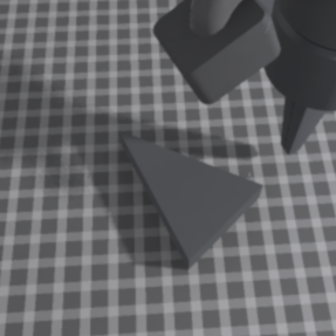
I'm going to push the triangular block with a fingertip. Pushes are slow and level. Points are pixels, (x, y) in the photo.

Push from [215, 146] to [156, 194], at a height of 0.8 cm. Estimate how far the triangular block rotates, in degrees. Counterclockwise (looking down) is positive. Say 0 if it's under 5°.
40

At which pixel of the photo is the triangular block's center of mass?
[188, 195]

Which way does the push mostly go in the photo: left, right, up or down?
left
